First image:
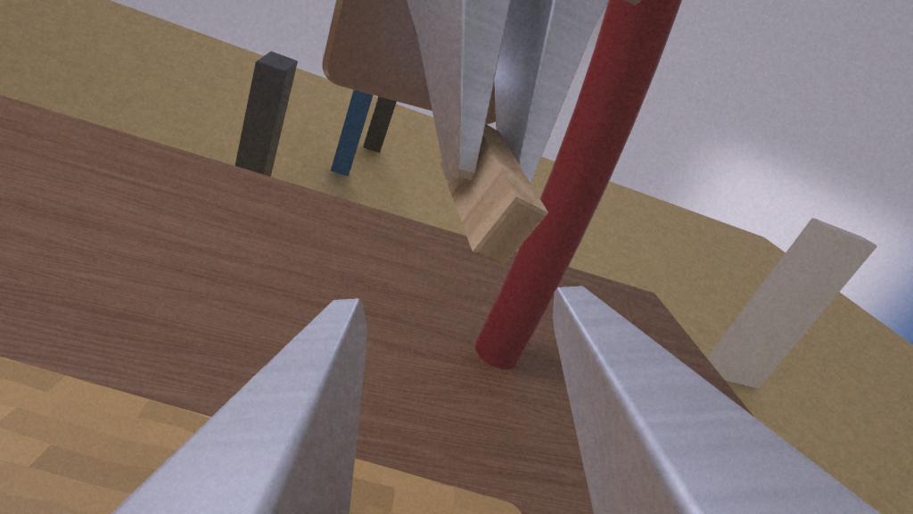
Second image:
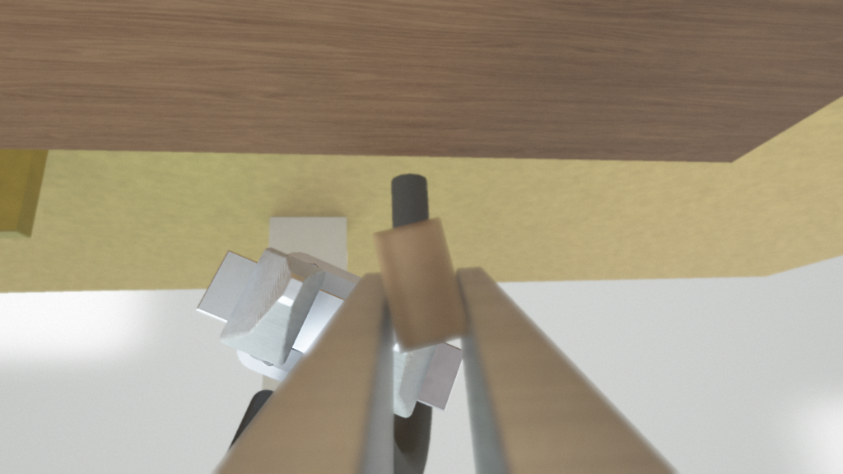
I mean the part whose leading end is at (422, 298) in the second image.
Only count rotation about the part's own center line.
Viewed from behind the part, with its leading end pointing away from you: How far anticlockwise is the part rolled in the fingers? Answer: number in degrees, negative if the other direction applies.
+10.9
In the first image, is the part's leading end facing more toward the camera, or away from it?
Toward
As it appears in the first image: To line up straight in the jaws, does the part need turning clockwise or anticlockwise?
Anticlockwise
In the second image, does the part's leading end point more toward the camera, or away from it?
Away
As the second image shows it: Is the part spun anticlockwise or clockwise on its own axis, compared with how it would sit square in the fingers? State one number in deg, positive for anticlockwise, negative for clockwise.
+10.9
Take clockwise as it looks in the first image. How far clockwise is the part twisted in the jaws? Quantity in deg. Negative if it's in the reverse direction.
+10.9
